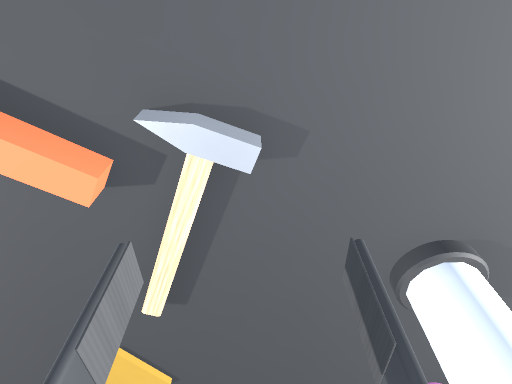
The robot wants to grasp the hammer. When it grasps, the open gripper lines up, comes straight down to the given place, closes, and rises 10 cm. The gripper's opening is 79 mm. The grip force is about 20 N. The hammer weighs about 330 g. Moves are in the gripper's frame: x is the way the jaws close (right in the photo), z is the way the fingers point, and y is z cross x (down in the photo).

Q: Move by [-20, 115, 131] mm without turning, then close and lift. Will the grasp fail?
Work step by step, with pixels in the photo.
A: Open fingertips: [187, 249] and [271, 247]
Their height above the table: 11 mm
Way in: a finger hits the hammer at [184, 245].
Answer: Yes.

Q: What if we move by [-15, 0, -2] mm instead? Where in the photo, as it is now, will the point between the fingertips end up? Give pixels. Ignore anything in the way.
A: [202, 266]

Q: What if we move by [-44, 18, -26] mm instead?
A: [113, 356]

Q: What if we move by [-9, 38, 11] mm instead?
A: [227, 302]

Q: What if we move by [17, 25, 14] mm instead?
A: [282, 277]

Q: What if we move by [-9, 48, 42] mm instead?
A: [231, 268]

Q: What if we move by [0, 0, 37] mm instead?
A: [244, 205]

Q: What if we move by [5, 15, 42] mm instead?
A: [254, 222]

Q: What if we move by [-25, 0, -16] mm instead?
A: [166, 297]
